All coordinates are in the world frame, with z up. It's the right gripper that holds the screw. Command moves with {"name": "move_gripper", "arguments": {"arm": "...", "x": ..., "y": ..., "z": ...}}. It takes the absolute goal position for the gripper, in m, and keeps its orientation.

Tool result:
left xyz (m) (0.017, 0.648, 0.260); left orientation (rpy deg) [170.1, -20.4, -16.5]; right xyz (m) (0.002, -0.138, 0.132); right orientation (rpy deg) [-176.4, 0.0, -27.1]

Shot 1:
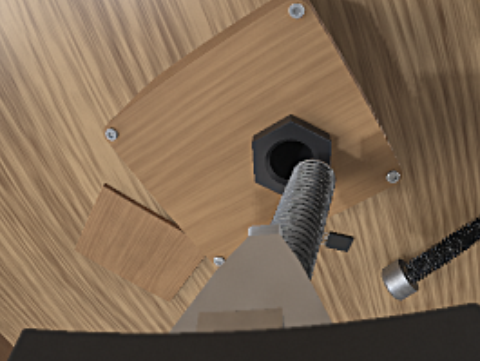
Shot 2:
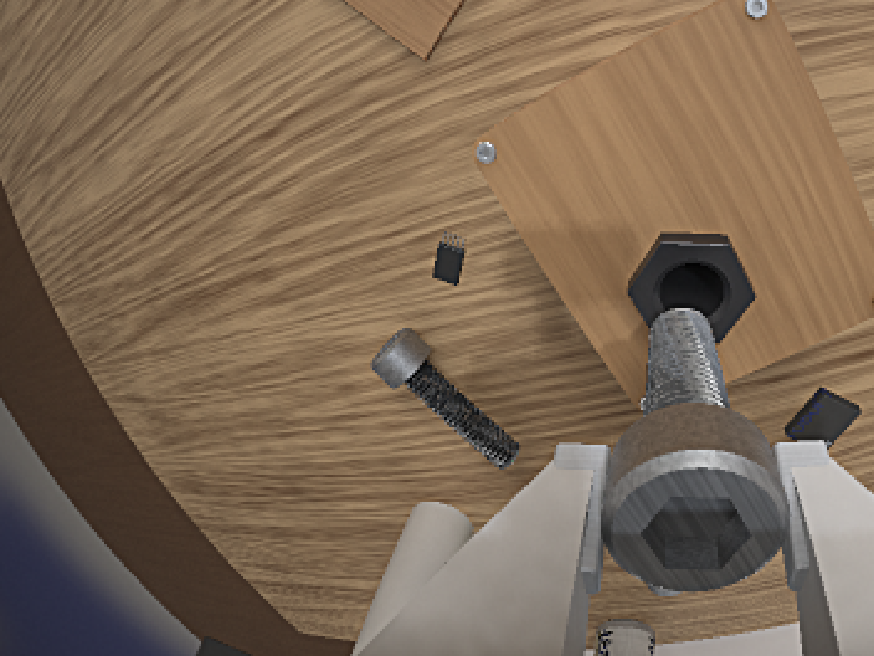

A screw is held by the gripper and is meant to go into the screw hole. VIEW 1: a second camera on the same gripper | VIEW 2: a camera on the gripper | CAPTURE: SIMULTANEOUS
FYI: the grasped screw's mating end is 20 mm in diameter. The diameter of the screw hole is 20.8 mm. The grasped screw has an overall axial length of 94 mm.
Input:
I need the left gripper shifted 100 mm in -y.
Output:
{"name": "move_gripper", "arguments": {"arm": "left", "x": 0.017, "y": 0.548, "z": 0.260}}
